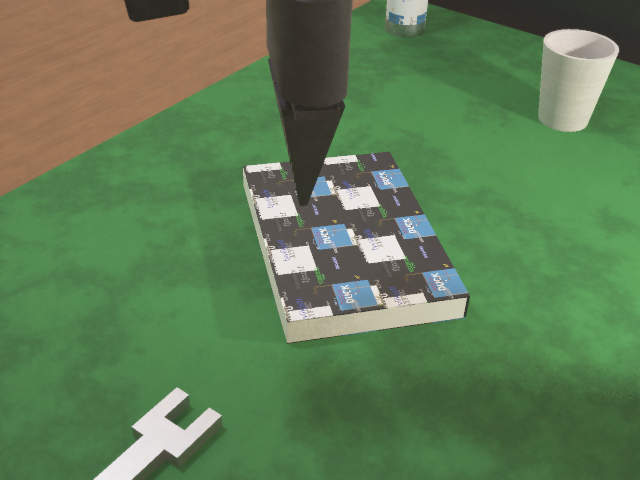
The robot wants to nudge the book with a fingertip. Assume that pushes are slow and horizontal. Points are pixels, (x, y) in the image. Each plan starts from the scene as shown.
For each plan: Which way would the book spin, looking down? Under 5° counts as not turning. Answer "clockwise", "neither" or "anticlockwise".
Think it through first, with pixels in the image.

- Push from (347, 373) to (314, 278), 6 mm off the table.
Center of mass: (344, 235)
Looking along the push, its line passes 32 mm left of the center of mass.
Pushing on the left turns it clockwise.
Answer: clockwise

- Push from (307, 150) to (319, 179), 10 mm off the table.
Center of mass: (344, 235)
Looking along the push, its line passes 2 mm right of the center of mass.
That leaves almost no lever to turn it.
Answer: neither
